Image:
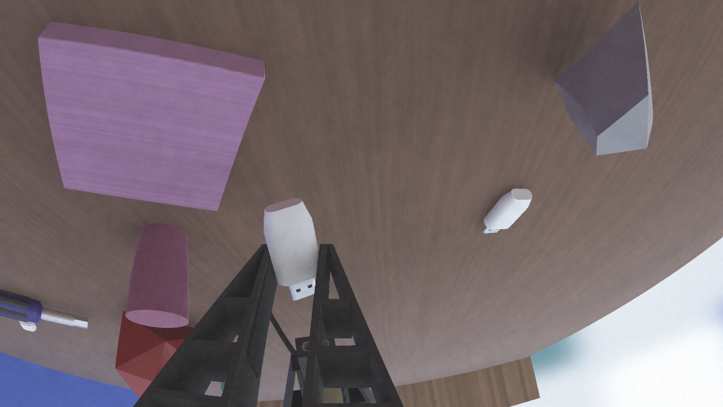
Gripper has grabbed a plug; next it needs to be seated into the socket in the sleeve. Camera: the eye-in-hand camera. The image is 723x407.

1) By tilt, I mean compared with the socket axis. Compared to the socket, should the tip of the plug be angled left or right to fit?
Left.

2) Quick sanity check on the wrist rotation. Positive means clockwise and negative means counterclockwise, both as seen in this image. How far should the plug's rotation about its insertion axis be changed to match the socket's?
15.0°

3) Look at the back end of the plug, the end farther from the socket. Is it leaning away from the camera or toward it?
Away

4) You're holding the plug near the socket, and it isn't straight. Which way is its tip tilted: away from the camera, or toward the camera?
toward

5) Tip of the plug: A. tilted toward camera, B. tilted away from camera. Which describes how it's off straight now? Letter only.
A

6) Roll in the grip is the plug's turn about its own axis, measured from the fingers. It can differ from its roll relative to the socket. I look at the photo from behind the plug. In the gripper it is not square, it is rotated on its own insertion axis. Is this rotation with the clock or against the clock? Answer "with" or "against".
against

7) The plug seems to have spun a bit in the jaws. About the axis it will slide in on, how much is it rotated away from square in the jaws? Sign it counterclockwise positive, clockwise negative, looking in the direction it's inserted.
26.0°
